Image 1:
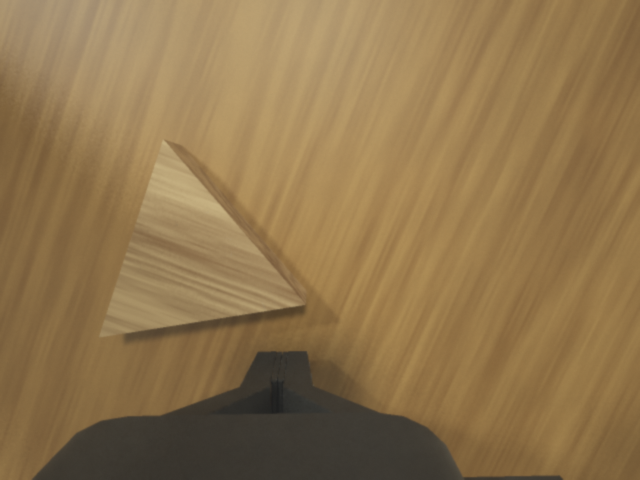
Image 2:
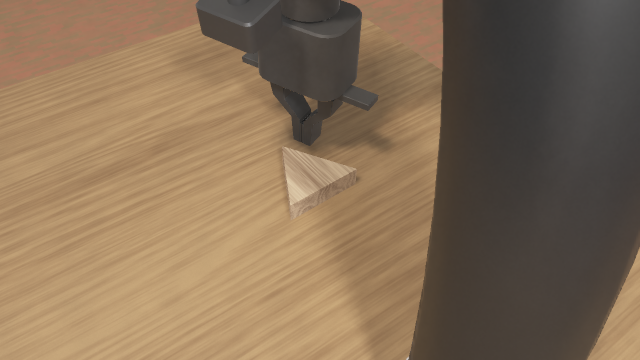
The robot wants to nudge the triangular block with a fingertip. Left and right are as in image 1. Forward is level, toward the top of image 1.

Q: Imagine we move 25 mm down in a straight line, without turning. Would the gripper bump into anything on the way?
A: Yes
